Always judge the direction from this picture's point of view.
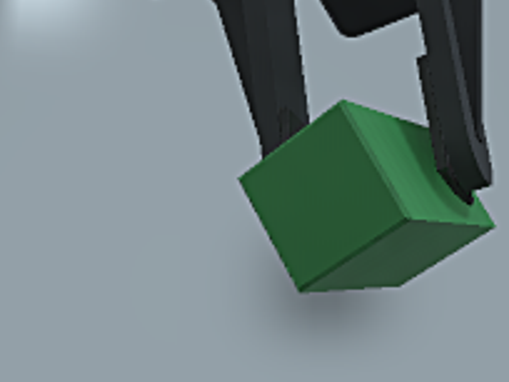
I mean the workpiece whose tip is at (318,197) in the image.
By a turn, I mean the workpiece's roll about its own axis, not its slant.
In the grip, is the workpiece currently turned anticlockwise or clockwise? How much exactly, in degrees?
16° anticlockwise
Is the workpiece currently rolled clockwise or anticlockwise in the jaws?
Anticlockwise
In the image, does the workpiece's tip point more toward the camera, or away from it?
Toward
